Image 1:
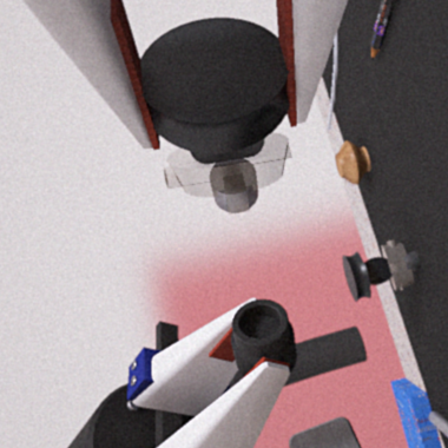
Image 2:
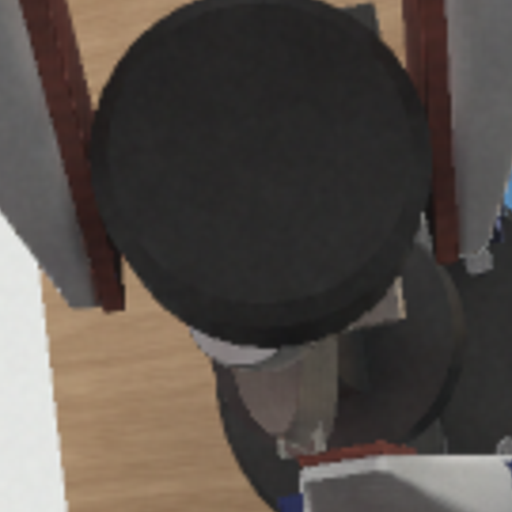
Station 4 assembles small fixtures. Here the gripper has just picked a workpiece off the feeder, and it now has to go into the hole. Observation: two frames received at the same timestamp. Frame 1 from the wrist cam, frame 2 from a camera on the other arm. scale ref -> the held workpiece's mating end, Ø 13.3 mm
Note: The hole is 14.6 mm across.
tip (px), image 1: (236, 195)
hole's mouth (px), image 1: (260, 320)
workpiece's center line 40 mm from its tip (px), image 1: (218, 95)
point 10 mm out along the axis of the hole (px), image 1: (256, 302)
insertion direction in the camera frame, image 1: [0.08, 0.74, 0.67]
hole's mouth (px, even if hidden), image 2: (271, 217)
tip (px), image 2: (240, 308)
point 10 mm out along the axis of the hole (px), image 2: (274, 238)
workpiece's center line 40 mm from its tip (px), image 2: (330, 334)
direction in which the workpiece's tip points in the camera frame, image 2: [-0.17, 0.02, -0.99]
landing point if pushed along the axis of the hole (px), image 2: (210, 220)
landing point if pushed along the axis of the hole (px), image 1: (256, 310)
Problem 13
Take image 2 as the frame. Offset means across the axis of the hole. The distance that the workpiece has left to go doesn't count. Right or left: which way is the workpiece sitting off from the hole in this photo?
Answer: left
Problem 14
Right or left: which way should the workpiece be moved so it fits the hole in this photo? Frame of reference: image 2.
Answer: right
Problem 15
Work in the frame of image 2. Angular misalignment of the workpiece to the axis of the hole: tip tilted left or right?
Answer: left
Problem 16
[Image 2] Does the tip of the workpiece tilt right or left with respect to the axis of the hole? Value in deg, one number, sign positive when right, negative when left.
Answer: -15
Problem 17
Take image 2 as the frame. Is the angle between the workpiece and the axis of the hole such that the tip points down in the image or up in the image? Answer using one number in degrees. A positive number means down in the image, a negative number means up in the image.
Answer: 2
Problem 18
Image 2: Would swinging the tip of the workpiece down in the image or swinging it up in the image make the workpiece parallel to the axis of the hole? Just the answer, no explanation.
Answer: up
